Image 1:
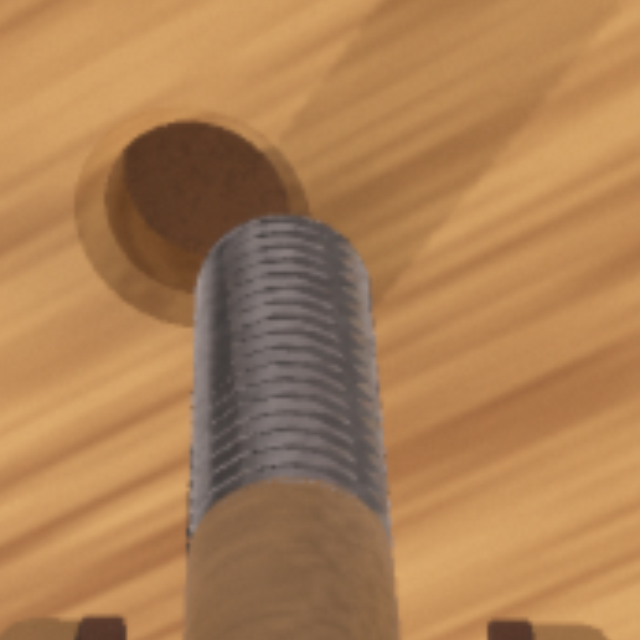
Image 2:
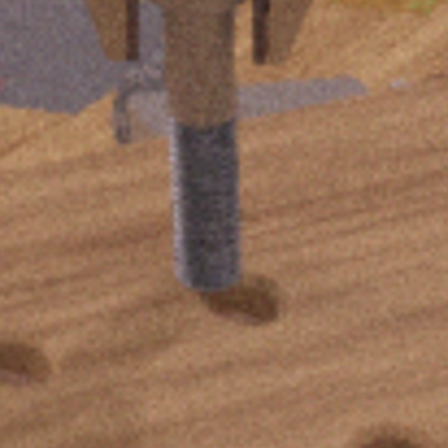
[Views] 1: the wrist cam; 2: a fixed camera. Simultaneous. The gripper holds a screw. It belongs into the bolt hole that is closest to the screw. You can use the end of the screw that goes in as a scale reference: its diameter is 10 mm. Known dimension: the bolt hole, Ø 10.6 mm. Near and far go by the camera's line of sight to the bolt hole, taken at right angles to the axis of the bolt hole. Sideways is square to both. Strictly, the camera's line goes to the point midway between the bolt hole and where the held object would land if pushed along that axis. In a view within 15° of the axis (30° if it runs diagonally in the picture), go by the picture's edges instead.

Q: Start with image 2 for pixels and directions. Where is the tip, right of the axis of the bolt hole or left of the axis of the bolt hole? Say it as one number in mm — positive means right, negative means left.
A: -5.7
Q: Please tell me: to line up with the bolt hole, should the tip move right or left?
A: Right
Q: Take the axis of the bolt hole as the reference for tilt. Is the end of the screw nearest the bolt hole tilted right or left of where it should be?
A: right
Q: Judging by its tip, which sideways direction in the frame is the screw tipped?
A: Right
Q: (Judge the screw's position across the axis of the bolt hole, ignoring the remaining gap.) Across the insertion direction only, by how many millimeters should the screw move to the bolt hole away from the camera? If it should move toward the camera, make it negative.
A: -2.8 mm
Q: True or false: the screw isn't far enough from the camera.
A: False
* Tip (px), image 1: [283, 289]
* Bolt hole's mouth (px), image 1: [192, 220]
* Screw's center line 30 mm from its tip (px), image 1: [290, 593]
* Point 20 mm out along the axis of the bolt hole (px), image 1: [114, 390]
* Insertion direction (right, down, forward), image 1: [0.13, -0.55, 0.83]
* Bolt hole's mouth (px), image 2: [244, 298]
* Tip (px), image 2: [209, 275]
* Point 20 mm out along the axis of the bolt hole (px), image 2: [265, 183]
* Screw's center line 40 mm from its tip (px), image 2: [199, 31]
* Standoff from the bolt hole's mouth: 0.9 mm
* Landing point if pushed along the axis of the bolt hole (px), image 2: [208, 280]
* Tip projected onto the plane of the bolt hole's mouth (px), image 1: [286, 282]
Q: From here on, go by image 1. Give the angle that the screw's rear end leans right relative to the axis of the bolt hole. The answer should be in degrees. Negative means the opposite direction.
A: +9
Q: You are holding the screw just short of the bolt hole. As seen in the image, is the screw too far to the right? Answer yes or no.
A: Yes
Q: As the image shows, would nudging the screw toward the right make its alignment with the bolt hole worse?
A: Yes
